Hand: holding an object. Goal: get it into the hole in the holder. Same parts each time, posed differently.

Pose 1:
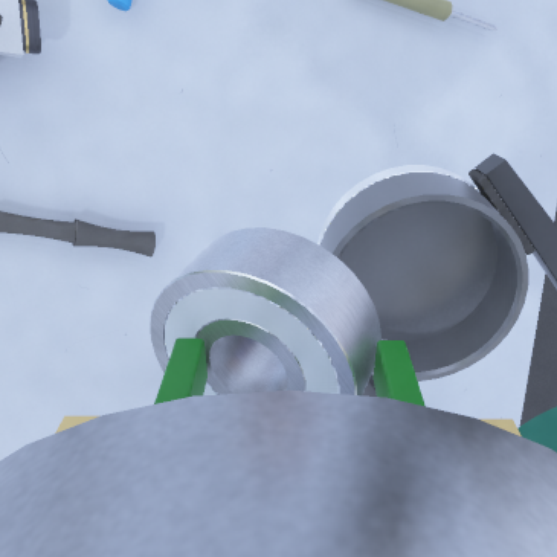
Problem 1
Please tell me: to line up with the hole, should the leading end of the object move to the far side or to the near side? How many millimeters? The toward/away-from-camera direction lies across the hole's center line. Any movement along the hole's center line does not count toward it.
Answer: 8.7 mm to the far side

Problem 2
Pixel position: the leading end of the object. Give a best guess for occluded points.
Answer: [281, 322]

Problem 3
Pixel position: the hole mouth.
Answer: [423, 297]

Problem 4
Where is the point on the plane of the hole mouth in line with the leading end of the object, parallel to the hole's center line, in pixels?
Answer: [282, 291]

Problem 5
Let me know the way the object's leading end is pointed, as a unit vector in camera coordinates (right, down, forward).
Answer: [0.37, -0.61, 0.70]

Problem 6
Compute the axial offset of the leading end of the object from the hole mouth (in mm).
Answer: 14.1

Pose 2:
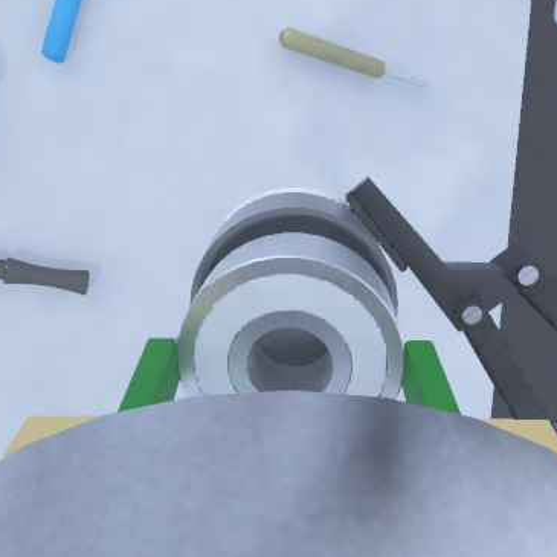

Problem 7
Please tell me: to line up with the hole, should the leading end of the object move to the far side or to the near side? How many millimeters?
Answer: 0.2 mm to the far side

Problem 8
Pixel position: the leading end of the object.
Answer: [294, 332]

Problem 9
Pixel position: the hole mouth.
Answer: [294, 312]

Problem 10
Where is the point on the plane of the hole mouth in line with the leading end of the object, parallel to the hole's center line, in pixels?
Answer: [294, 311]

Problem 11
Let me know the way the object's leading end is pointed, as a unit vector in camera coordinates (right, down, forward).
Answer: [0.05, -0.44, 0.90]

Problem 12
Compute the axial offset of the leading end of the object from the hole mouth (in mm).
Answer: 11.8

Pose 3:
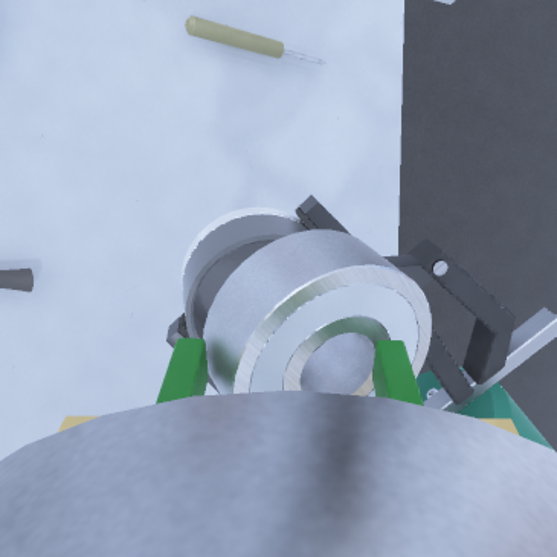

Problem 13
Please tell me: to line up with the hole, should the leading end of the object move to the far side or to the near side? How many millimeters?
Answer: 19.0 mm to the far side

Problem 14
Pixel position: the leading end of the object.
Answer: [301, 326]

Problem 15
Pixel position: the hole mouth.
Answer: [269, 313]

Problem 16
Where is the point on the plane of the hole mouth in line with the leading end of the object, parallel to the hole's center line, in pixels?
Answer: [265, 249]

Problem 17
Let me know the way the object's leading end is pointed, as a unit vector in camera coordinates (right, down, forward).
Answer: [-0.44, -0.54, 0.71]

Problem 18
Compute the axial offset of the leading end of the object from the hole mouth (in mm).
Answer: 43.0

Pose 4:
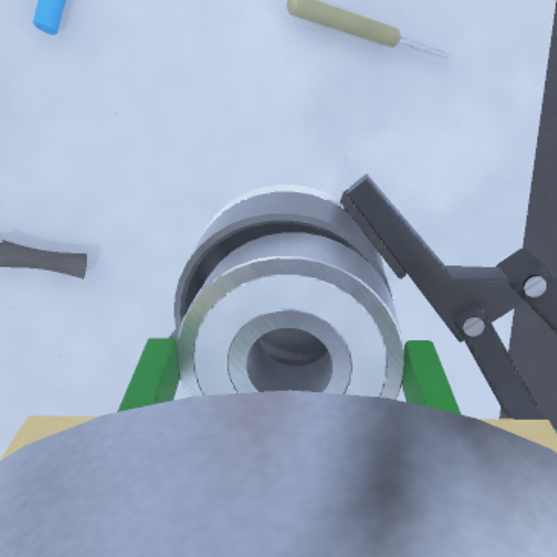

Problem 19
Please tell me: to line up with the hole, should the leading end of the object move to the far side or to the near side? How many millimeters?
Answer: 0.0 mm

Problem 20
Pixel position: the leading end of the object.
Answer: [295, 332]

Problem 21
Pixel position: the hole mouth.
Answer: [283, 321]

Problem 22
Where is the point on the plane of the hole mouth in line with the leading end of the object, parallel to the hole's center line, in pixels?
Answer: [296, 323]

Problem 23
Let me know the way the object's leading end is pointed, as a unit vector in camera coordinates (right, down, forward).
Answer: [0.06, -0.45, 0.89]

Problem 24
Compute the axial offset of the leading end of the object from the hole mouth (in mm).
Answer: 4.3

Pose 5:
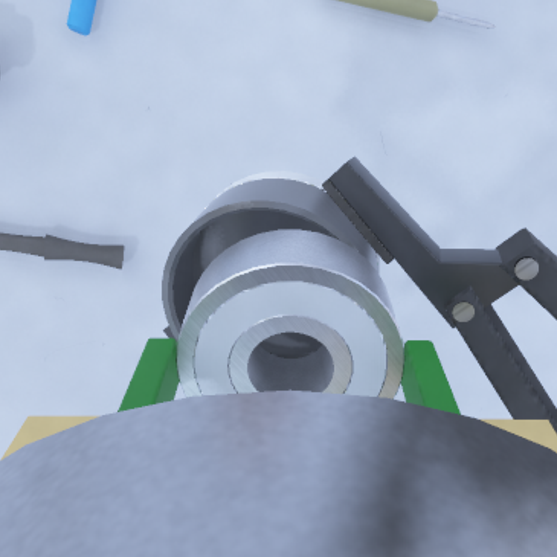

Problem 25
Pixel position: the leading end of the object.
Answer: [291, 326]

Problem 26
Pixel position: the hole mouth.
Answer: [267, 309]

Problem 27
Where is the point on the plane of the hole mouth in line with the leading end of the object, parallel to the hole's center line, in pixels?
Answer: [294, 314]

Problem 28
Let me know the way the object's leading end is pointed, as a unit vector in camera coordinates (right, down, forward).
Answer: [-0.01, -0.55, 0.84]

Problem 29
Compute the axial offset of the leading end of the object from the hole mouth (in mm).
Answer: 5.6
